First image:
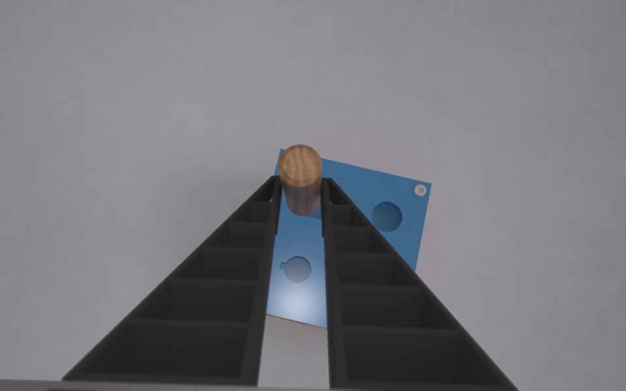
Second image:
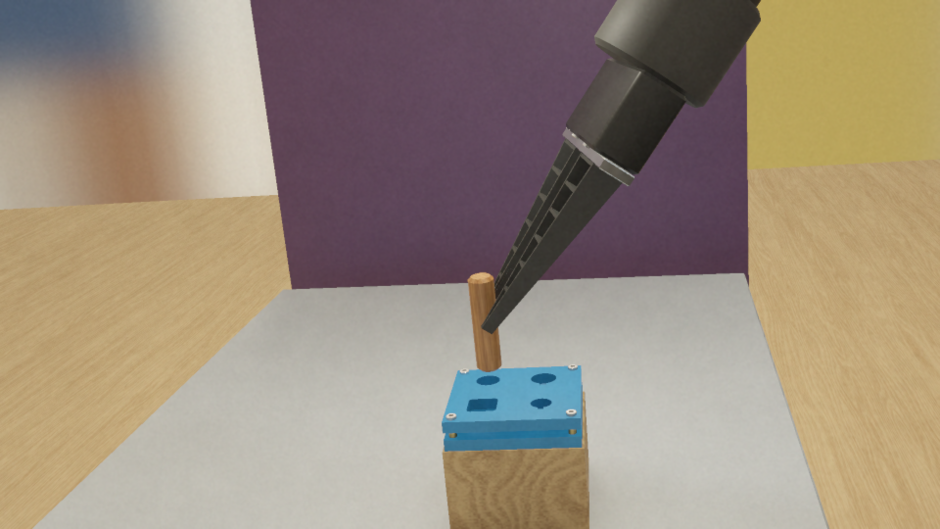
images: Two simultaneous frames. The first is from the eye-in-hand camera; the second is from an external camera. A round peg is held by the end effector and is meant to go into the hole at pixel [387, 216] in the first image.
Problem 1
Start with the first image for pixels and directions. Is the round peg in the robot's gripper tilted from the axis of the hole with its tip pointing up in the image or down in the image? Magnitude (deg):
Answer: Down, 1 degree
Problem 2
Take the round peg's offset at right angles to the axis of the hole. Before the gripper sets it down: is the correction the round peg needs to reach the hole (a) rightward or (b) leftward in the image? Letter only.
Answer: a
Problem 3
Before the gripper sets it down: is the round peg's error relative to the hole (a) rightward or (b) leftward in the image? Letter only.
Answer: b
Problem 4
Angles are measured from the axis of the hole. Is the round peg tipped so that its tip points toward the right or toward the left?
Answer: Its tip points toward the right.
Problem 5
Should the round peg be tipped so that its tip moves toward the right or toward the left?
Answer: Its tip should move toward the left.
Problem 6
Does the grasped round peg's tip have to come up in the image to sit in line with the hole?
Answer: No
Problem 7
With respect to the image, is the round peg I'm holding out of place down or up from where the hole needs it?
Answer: up
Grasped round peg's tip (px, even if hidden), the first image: [303, 200]
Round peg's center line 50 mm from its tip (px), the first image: [300, 171]
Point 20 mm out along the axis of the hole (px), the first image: [394, 209]
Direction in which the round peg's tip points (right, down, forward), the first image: [0.00, 0.22, 0.97]
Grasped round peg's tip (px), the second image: [489, 368]
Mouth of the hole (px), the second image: [488, 380]
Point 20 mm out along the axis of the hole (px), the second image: [485, 352]
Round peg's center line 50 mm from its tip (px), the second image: [482, 292]
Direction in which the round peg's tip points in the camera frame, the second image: [0.10, 0.94, 0.31]
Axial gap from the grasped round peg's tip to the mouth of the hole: 26.7 mm
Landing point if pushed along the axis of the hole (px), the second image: [493, 407]
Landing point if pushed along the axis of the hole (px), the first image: [302, 210]
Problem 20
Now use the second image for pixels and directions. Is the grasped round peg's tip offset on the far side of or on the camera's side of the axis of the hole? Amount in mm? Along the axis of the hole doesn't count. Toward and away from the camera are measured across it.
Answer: Camera's side, 44.0 mm
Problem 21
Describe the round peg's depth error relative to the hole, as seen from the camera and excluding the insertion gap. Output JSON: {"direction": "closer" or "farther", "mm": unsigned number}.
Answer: {"direction": "closer", "mm": 44.0}
